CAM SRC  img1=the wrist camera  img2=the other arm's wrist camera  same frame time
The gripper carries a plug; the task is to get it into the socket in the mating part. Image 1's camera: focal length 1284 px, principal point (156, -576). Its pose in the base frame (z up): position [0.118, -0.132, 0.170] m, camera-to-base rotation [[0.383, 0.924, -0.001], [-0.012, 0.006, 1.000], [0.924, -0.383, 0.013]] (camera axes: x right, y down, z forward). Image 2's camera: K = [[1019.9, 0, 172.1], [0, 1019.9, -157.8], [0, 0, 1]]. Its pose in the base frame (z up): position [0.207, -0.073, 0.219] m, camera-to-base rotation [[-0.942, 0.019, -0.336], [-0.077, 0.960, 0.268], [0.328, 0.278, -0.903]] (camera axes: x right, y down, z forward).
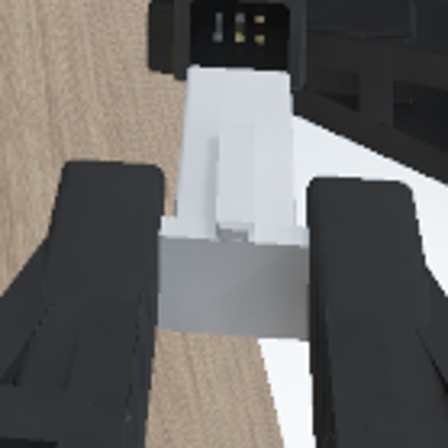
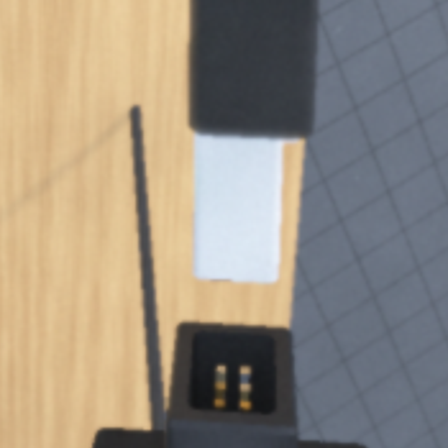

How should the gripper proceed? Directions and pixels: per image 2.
It's lined up and straight, so slide it straight in.
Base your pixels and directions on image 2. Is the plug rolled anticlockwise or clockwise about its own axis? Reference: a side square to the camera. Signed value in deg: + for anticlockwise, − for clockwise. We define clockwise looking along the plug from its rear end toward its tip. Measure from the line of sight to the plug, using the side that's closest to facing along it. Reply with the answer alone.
0.0
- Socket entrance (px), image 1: (239, 36)
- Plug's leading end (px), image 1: (237, 103)
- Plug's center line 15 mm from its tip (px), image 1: (234, 219)
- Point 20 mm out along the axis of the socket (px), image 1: (236, 170)
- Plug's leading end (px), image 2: (235, 249)
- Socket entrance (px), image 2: (233, 370)
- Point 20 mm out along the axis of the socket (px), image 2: (238, 143)
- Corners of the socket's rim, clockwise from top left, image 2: (193, 330), (274, 334), (277, 415), (186, 409)
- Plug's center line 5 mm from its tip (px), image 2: (237, 192)
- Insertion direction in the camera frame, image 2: [-0.01, 0.98, 0.18]
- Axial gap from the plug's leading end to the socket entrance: 10.8 mm
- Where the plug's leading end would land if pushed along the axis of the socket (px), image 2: (233, 370)
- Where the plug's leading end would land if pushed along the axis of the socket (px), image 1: (239, 36)
